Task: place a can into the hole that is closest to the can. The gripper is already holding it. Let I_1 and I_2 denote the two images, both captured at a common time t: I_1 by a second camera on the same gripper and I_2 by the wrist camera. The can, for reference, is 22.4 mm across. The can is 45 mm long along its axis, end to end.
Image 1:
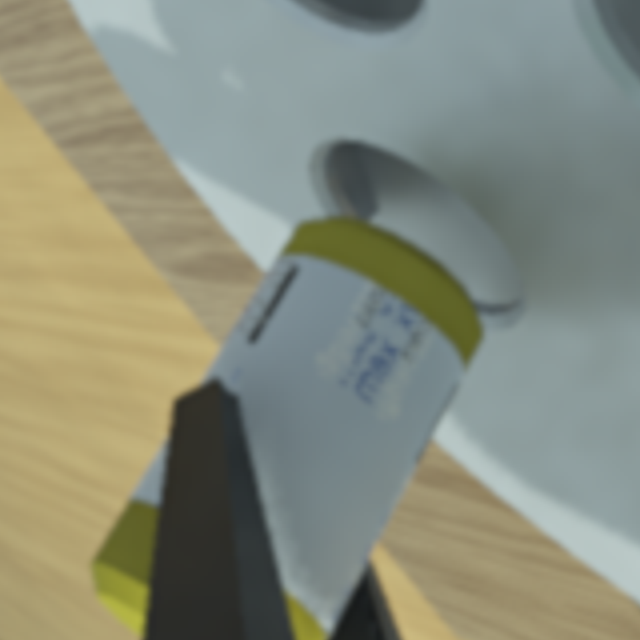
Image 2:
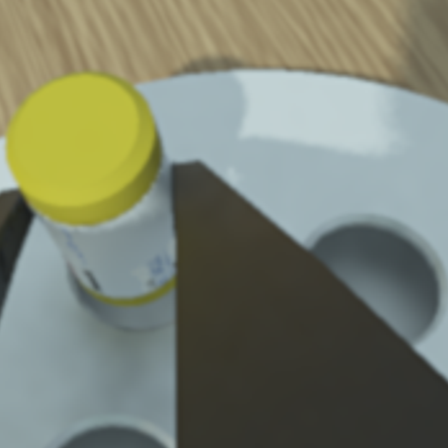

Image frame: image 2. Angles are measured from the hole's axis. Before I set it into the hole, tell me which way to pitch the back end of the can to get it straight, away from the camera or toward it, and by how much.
Away from the camera by 4°
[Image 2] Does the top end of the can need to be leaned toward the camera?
No
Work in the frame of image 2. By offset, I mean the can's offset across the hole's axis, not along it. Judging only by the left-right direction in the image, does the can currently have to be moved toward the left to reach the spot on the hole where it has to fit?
No
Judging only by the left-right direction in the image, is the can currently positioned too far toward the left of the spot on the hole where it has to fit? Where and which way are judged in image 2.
Yes
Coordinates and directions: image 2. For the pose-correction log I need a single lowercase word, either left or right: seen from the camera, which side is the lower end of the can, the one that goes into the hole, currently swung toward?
right
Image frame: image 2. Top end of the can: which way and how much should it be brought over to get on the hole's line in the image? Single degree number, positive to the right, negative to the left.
9°
